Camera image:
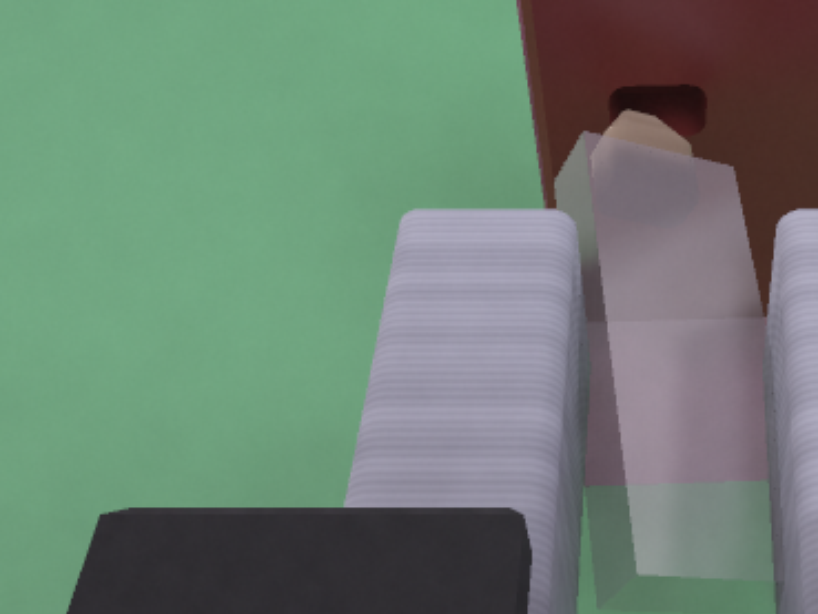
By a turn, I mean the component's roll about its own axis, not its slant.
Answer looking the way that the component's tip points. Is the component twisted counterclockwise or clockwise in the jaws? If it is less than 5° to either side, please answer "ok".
clockwise
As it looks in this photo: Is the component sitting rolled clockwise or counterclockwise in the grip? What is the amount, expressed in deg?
clockwise, 27°
